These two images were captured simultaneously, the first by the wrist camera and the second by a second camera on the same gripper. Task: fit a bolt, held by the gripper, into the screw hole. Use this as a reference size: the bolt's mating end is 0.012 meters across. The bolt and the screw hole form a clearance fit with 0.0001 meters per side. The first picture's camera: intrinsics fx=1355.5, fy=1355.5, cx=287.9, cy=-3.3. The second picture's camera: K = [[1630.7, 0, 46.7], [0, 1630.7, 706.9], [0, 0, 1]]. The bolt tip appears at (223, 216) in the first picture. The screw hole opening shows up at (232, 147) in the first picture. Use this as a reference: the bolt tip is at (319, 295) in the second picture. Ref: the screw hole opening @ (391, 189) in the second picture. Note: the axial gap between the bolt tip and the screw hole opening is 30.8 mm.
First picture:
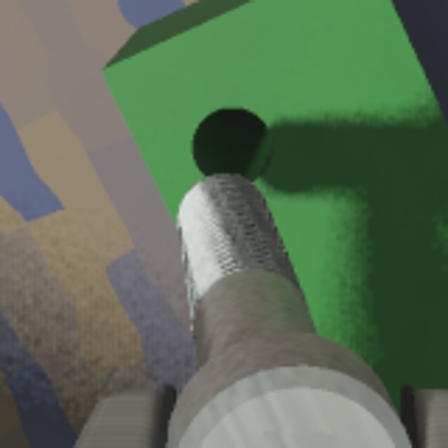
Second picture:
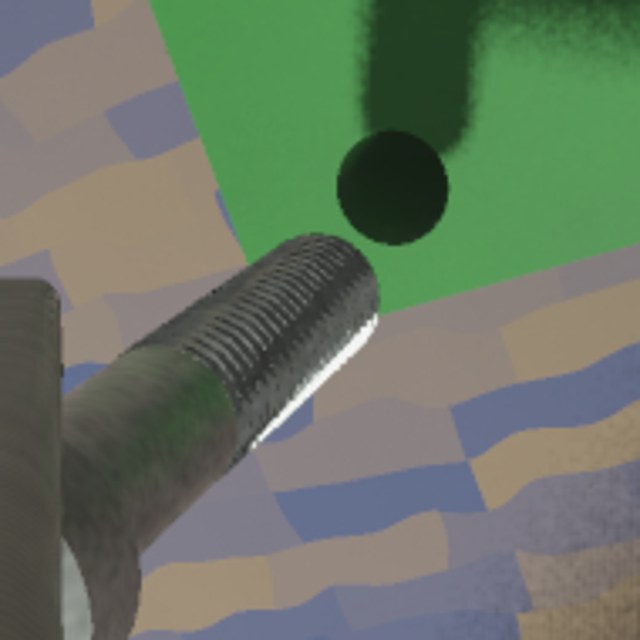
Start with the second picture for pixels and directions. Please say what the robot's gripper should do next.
Tilt the bolt's rear end 6.9° down in the image, pivoting on its tip. Move the bolt 2.4 mm left. Then slide it straight in.
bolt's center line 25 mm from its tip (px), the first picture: (240, 280)
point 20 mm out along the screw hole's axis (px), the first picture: (226, 178)
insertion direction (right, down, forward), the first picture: [0.00, -0.10, 0.99]
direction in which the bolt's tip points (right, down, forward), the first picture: [-0.12, -0.12, 0.99]
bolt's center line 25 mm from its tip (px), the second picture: (226, 371)
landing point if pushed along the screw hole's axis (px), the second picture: (413, 191)
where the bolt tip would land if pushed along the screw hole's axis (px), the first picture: (233, 162)
